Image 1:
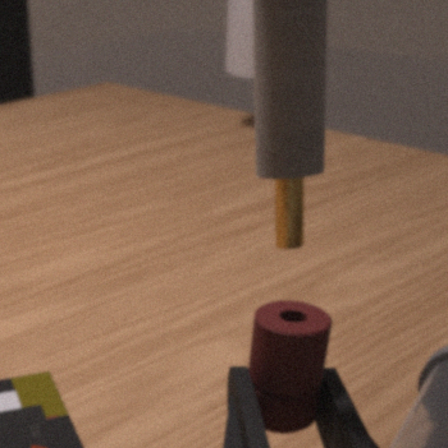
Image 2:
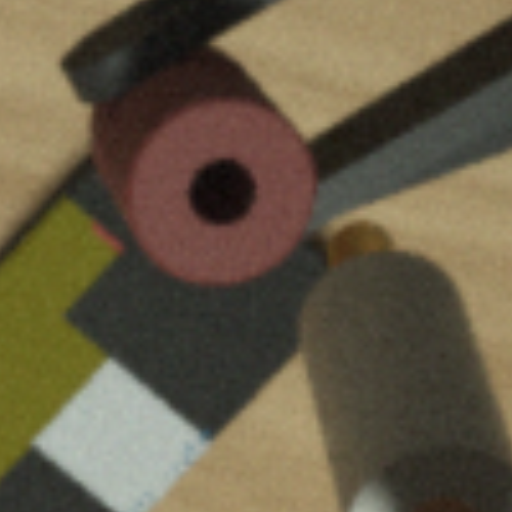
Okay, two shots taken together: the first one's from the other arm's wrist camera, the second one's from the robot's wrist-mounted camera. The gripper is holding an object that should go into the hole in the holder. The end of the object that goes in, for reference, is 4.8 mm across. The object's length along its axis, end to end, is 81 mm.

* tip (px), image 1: [289, 245]
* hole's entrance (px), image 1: [293, 316]
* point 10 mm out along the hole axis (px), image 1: [299, 268]
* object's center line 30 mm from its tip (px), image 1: [289, 64]
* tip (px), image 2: [359, 250]
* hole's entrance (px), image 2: [222, 192]
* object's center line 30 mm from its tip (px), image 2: [416, 442]
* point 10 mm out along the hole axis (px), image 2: [245, 225]
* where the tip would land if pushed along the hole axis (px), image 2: [313, 193]
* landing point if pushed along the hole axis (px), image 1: [278, 330]
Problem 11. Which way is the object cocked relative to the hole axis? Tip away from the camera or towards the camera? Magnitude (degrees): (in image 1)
towards, 7°
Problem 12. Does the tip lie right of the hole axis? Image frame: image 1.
no
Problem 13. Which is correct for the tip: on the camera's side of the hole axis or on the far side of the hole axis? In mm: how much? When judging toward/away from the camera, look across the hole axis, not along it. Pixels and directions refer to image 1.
camera's side, 6.6 mm
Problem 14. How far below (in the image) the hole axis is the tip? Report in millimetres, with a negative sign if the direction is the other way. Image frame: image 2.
0.2
